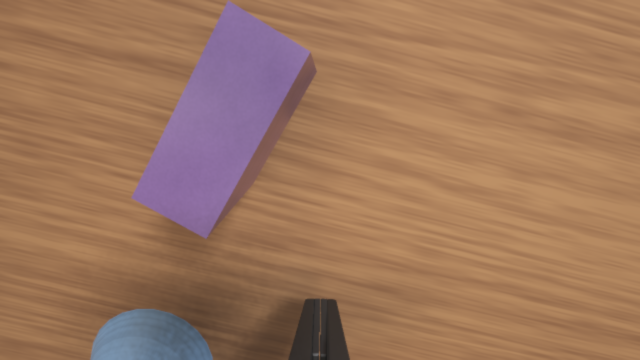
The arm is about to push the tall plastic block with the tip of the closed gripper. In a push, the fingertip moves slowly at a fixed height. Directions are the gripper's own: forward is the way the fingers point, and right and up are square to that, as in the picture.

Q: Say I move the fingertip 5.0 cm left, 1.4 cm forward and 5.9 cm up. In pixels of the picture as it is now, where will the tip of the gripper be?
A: (178, 140)

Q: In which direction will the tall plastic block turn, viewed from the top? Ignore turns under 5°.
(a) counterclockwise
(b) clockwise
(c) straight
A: b
